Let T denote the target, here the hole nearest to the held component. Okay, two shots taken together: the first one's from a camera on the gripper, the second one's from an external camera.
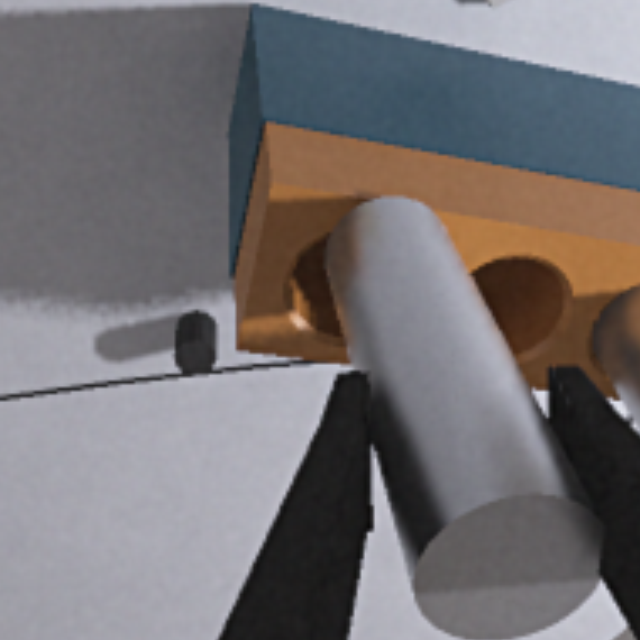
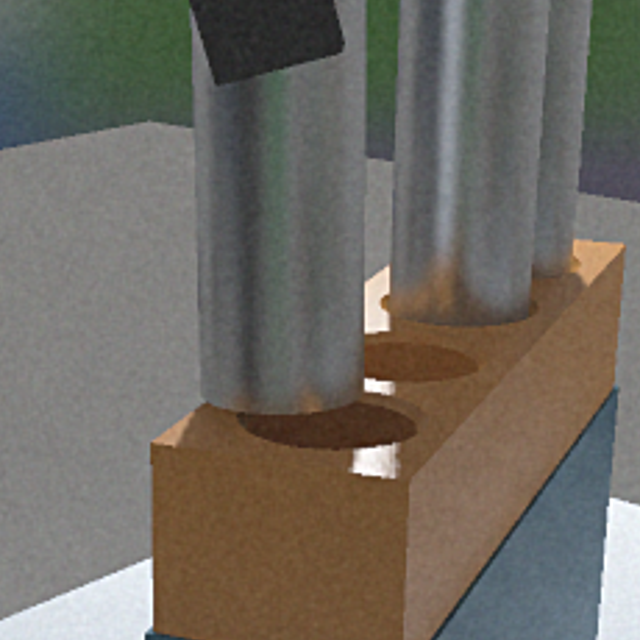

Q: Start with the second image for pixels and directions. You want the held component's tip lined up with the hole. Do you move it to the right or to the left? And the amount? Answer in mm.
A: 9 mm right

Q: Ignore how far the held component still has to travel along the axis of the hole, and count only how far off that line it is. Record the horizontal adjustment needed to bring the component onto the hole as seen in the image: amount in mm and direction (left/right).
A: 9 mm right

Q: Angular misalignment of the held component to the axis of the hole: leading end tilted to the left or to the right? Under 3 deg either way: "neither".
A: neither

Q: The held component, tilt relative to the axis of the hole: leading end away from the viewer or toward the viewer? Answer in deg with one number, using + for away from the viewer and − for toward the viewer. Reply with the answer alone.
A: -2

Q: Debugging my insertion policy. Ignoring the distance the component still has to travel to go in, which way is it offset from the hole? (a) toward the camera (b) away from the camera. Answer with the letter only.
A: b
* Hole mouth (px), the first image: (353,289)
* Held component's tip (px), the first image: (387,255)
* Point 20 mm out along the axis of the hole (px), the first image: (363,334)
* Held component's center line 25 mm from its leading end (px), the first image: (408,307)
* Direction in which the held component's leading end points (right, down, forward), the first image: [-0.16, -0.52, 0.84]
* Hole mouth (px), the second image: (332,417)
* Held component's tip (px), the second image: (281,391)
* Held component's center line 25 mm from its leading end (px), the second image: (280,259)
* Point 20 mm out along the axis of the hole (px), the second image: (335,311)
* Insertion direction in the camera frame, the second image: [0.01, 0.93, 0.37]
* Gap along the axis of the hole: 2 mm
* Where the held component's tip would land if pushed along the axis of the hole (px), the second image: (281,400)
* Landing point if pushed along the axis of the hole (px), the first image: (386,251)

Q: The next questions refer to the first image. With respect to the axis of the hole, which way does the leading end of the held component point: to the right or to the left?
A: Left

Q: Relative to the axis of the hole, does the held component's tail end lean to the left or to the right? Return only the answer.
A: Right

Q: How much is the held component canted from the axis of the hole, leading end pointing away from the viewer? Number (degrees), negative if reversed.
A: 1

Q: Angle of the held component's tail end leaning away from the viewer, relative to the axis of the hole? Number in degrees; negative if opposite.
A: -1
